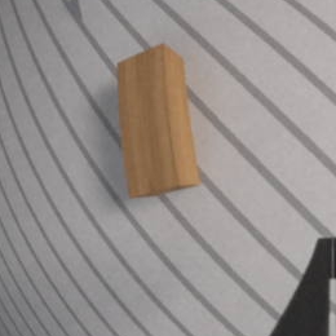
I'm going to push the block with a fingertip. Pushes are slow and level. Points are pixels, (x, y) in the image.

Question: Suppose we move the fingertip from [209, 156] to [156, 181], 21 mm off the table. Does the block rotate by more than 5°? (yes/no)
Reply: yes
